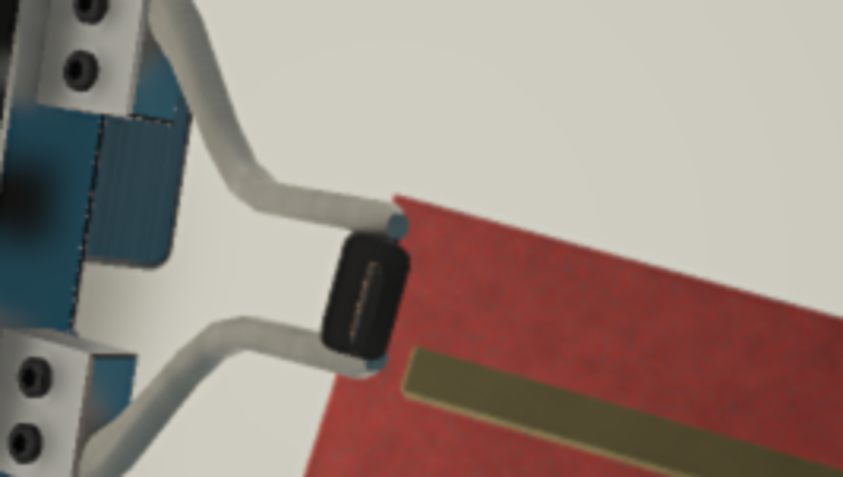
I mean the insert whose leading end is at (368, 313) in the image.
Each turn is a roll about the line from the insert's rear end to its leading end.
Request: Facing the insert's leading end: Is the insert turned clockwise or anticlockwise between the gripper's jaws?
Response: Clockwise
